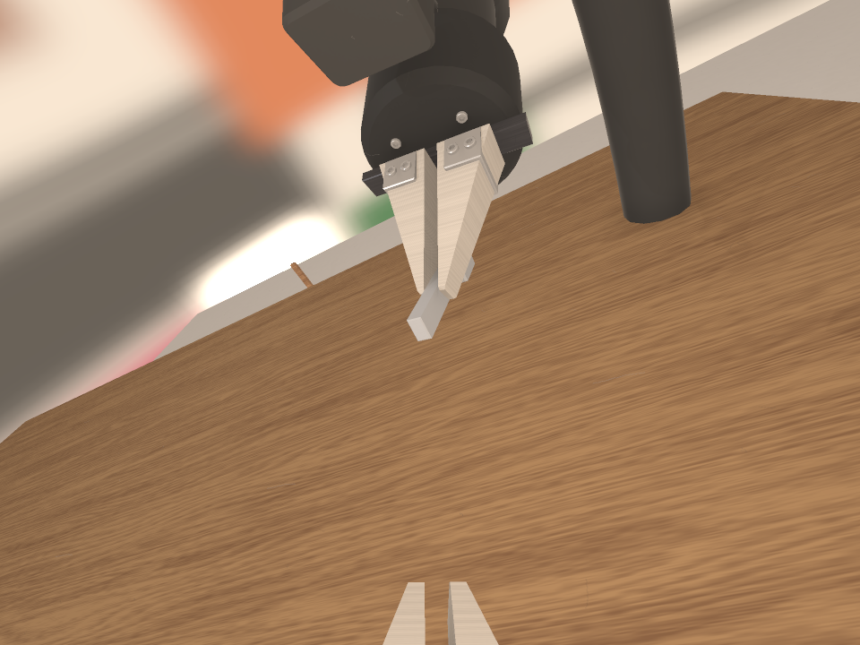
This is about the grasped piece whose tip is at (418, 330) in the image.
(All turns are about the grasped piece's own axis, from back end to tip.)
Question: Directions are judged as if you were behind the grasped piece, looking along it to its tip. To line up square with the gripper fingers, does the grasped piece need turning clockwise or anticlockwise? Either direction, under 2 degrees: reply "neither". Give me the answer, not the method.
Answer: Anticlockwise

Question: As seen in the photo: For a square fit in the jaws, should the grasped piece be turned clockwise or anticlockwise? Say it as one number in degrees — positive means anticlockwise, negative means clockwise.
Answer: -4
